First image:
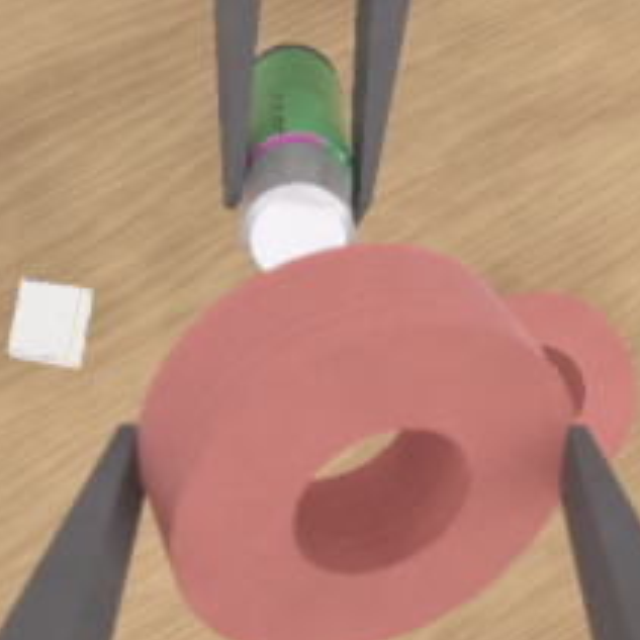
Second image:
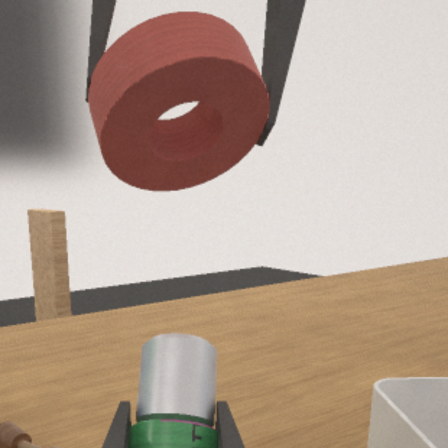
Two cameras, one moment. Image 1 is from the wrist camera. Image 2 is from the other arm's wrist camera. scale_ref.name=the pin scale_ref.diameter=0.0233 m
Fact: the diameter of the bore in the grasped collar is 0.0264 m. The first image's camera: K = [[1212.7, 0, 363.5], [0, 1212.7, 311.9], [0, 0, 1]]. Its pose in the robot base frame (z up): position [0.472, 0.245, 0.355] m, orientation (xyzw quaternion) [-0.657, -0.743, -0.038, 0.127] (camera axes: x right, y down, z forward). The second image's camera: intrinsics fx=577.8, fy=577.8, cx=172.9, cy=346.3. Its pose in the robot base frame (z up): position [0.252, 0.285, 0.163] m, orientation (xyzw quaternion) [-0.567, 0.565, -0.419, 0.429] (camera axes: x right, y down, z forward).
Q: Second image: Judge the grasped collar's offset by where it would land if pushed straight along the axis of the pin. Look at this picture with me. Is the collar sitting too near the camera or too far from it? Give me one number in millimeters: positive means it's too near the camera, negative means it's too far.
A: +8.4 mm
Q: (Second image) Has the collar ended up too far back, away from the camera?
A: No
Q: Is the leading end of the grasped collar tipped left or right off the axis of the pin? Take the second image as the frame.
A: Right
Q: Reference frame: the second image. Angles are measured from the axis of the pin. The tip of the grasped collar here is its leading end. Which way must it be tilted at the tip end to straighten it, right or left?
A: left
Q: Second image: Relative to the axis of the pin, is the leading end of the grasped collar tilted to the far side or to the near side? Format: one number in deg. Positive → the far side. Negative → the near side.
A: -3
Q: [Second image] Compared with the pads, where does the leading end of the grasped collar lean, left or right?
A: Right
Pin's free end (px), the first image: (298, 240)
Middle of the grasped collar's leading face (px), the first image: (333, 411)
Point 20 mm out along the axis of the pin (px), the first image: (300, 286)
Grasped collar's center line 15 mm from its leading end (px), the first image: (369, 478)
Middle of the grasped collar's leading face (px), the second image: (186, 133)
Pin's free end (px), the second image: (179, 345)
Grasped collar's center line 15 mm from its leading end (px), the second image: (174, 101)
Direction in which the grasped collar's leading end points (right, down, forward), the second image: [0.26, 0.89, -0.38]
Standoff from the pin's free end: 74.0 mm
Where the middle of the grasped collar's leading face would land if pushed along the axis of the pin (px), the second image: (172, 334)
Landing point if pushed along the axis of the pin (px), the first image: (317, 205)
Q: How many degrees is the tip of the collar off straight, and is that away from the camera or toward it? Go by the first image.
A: 8°, toward the camera
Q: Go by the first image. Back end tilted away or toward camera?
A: away
